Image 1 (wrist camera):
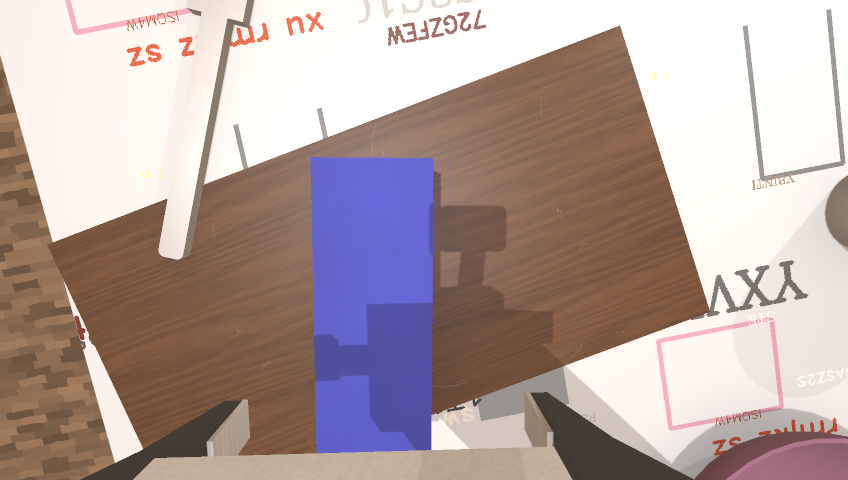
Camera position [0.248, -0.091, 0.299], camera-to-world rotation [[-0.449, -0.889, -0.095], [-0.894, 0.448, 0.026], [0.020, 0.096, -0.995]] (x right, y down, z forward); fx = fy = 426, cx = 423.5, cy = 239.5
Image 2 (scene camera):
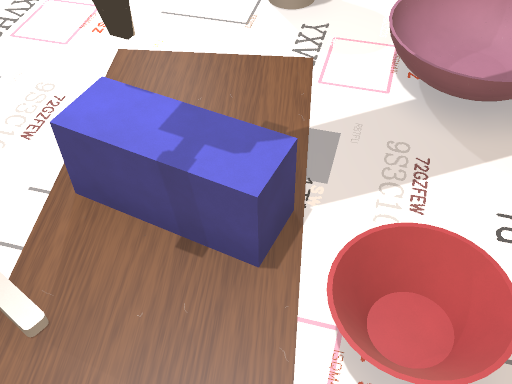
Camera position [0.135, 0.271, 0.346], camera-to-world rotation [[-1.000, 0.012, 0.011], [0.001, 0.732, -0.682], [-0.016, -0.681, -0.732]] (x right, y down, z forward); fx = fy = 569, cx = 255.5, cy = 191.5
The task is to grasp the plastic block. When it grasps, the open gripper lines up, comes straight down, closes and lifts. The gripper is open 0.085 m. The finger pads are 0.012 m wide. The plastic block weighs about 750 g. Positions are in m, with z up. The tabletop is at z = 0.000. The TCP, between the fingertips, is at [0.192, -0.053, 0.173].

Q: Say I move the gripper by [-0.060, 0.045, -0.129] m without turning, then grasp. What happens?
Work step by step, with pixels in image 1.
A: Open fingertips: [312, 425] and [448, 422]
Their height above the table: 0.043 m
Way in: clear.
The fingers overlap it by 0.034 m from their tips.
Width at the pads: 0.062 m
Once gripped, the pads press on it head-on.
Weight: about 750 g
Center of mass: [379, 303], 0.076 m horizontally from the middle of where it's gripped
That's more twist than the pads can resist.
Answer: It swings in the fingers, since they grip too far from its center of mass.

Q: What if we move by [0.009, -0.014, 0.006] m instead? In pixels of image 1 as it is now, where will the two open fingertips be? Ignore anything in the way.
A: [267, 383] and [559, 376]

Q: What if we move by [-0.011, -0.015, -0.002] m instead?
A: [312, 423] and [581, 416]

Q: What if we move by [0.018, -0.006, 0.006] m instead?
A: [230, 366] and [523, 359]

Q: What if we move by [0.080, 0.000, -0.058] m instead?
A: [210, 188] and [410, 184]

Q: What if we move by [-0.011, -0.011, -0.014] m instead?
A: [310, 410] and [556, 403]
